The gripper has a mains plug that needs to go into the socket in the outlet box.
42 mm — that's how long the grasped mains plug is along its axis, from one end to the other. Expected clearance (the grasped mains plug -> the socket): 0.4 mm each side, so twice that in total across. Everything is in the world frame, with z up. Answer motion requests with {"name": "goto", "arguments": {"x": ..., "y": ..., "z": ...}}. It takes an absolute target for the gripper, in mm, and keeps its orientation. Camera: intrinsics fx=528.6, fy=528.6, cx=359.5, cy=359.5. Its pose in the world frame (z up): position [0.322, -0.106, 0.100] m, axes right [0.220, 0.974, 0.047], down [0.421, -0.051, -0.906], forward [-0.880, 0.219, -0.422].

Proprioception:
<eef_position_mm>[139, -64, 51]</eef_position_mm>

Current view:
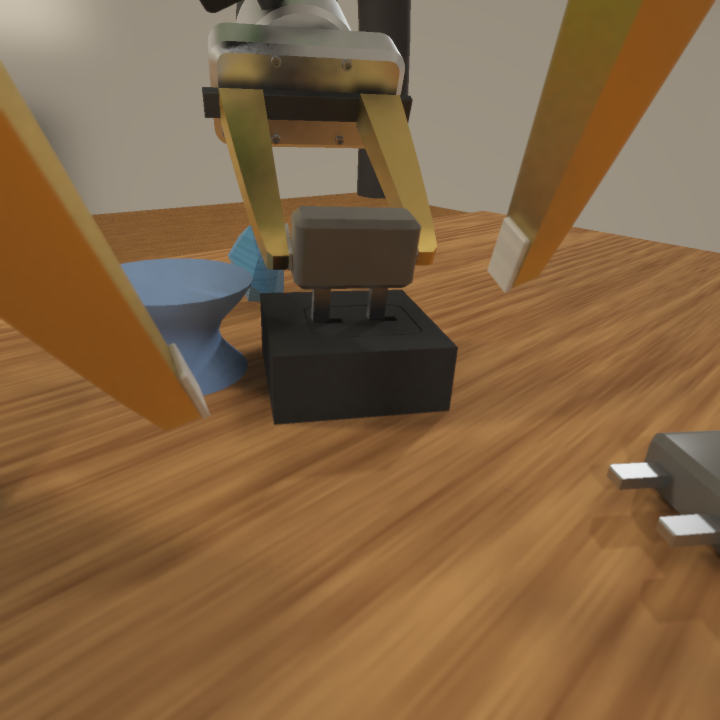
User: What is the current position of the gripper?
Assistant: [139, -64, 51]

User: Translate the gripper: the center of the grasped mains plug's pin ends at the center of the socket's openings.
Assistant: {"name": "goto", "arguments": {"x": 139, "y": -59, "z": 50}}
